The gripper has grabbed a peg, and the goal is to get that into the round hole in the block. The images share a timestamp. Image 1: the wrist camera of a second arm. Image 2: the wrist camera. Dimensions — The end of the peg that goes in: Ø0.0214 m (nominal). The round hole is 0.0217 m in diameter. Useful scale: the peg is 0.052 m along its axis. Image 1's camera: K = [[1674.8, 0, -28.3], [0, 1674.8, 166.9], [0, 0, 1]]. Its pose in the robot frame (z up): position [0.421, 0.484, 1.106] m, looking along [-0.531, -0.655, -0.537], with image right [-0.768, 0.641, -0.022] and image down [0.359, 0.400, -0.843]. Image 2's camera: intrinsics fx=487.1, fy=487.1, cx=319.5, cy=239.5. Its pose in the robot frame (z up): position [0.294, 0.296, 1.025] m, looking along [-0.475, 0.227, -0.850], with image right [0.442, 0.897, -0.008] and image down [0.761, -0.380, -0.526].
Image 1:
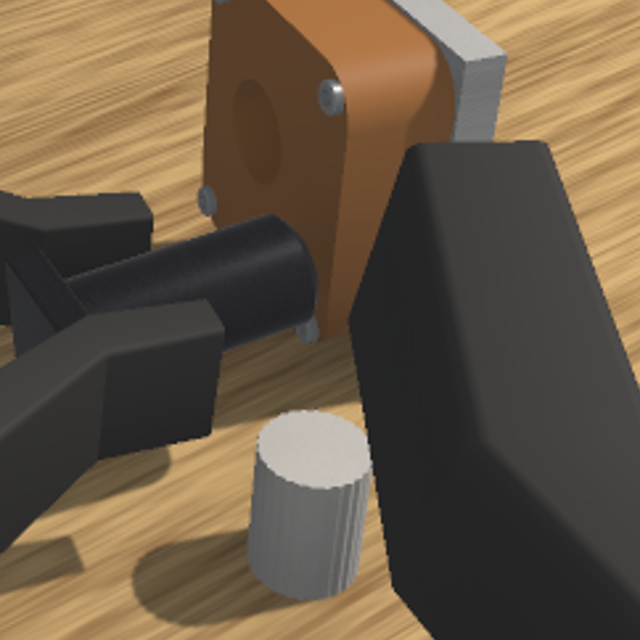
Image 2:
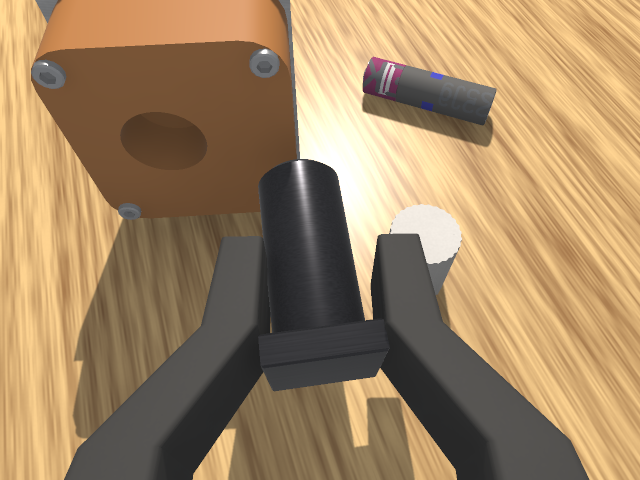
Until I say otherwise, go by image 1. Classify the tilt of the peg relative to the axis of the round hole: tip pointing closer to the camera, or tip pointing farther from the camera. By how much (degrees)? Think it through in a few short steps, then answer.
If it were straight, the peg would be seen about 66° from end-on
It's seen about 66° from end-on
Its tail end leans 66 - 66 = 0°
Answer: 0 degrees
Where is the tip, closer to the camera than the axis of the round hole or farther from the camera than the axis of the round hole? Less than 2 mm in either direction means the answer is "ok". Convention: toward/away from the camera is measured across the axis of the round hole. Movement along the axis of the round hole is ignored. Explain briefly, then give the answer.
Image 1: tip at [293, 266], round hole at [256, 132]
Image 2: tip at [297, 178], round hole at [164, 143]
Let g be the gap along the axis, d the offset away from image 1's camera, and s the offset downward in image 1
s ≈ 26.6 mm
In image 1 it looks -2.1 mm out along the axis: 0.92 g + 0.4 d - 0.02 s = -2.1
In image 2 it looks 34.6 mm across the axis (right is positive): -0.54 d + 0.84 s = 34.6
Solving: g = 8.2 mm, d = -22.7 mm
Answer: closer
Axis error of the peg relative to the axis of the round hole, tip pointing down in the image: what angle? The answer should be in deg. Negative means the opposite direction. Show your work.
Tip at [293, 266]
20 mm back along its center line: [197, 298]
If it were straight, that would be at [194, 287]
The difference has a component of 11.7 px down in the image
At about 5.52 px/mm, that's 11.7 / 5.52 = 2.1 mm
Its tail end leans asin(2.1 / 20) = 6° that way, so its tip points up in the image
Answer: -6
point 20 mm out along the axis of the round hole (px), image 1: [163, 149]
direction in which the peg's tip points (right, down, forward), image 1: [0.93, -0.28, 0.26]
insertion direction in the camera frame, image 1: [0.95, -0.18, 0.24]
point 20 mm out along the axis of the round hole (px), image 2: [156, 205]
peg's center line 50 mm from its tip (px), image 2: [324, 365]
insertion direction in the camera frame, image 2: [-0.07, -0.85, 0.53]
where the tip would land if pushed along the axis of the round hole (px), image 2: [296, 155]
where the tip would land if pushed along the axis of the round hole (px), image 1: [333, 257]
